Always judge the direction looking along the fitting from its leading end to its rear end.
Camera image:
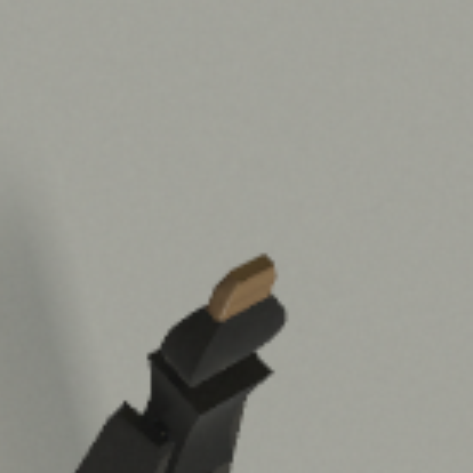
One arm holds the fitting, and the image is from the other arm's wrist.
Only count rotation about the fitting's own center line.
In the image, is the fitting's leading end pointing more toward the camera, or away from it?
Toward

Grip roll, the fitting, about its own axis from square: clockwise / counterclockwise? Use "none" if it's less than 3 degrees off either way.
Clockwise

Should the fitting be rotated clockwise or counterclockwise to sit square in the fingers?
Counterclockwise
